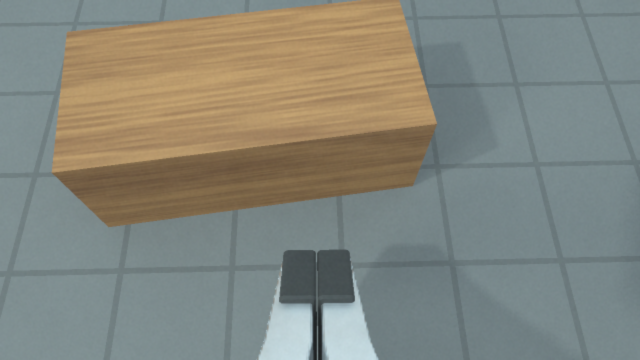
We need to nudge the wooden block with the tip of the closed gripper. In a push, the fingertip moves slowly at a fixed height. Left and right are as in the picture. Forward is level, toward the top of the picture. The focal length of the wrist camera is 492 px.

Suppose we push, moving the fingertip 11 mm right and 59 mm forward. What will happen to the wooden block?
It slides, and turns counterclockwise by about 30° (seen from above).
